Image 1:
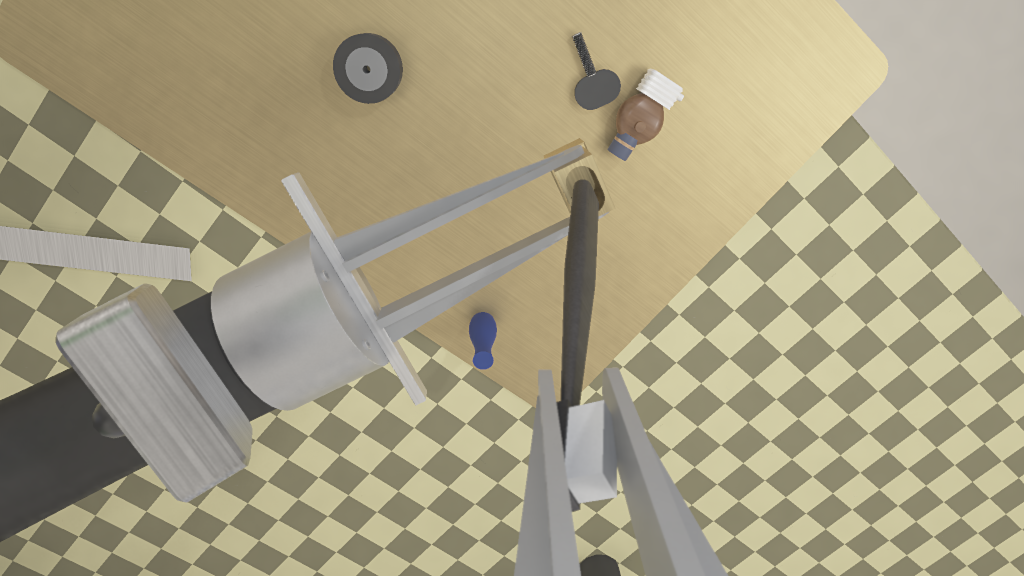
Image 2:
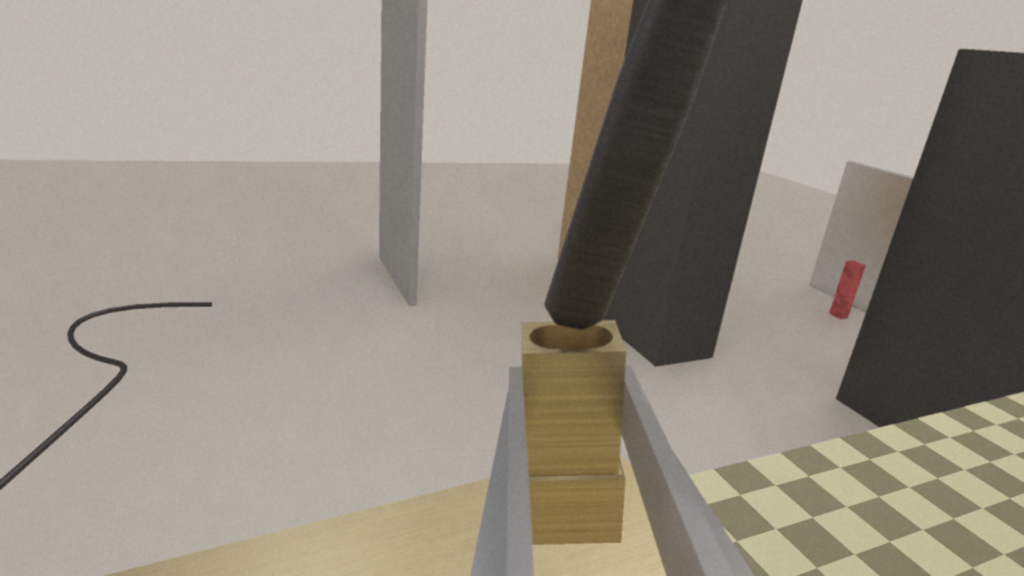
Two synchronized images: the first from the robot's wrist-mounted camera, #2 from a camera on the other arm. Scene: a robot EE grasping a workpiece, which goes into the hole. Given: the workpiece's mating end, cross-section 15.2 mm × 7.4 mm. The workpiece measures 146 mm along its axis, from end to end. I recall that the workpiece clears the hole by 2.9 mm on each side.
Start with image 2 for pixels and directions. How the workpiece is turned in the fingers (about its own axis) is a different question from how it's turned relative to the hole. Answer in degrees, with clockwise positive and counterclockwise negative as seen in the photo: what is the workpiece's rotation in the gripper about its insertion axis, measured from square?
-24°
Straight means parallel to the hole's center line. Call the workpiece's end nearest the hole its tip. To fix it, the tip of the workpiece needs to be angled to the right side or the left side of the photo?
It needs to be angled to the right side.
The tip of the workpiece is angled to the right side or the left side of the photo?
It is angled to the left side.
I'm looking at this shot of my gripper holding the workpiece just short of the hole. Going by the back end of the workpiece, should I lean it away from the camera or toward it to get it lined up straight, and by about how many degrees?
Away from the camera, 14°
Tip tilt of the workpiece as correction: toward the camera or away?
As correction, the tip should be tilted 14° toward the camera.
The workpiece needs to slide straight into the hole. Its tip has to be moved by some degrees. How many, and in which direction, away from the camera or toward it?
14 degrees, toward the camera.
